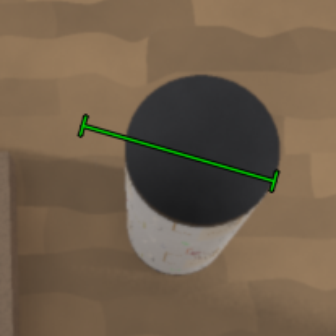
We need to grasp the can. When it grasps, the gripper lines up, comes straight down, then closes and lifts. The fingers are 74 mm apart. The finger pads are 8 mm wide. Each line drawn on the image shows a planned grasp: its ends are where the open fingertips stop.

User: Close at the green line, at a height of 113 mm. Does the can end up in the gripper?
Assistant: Yes
